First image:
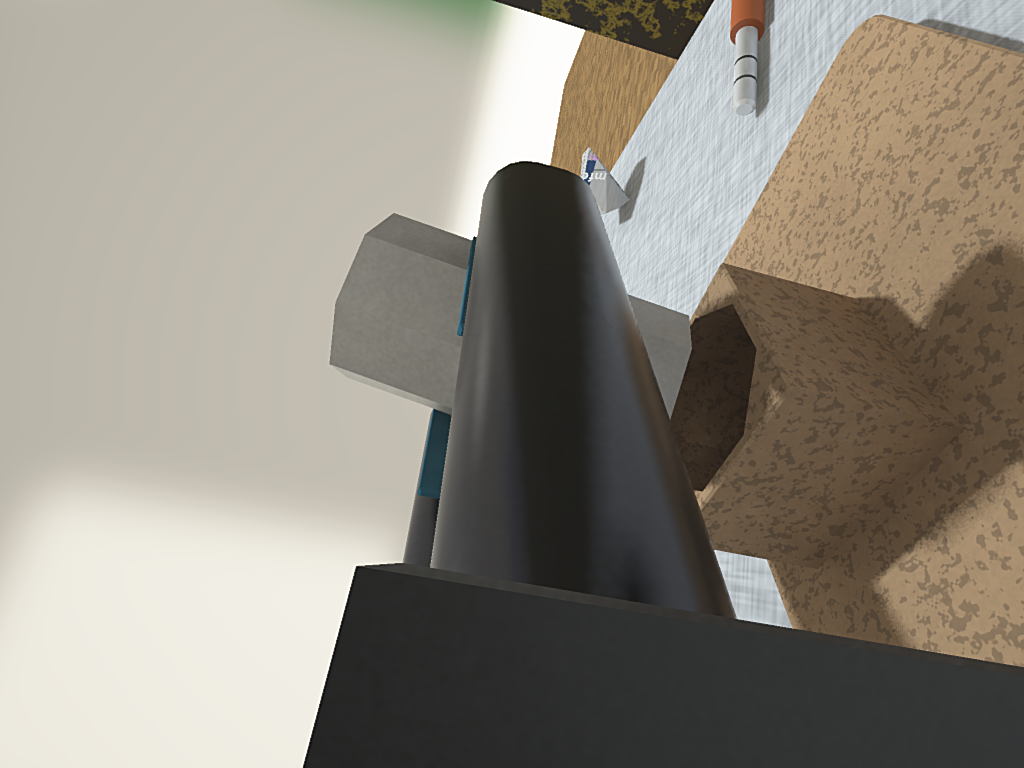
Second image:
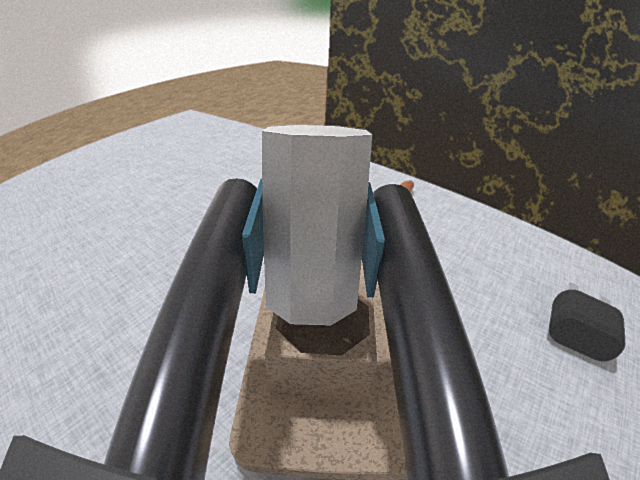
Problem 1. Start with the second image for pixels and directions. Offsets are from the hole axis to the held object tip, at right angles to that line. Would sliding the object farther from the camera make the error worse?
Yes

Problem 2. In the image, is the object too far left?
Yes

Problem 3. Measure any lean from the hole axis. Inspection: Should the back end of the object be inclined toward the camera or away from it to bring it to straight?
The back end should be inclined 13° toward the camera.

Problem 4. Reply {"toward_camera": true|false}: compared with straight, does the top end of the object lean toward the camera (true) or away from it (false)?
{"toward_camera": false}

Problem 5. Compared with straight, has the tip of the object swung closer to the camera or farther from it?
closer
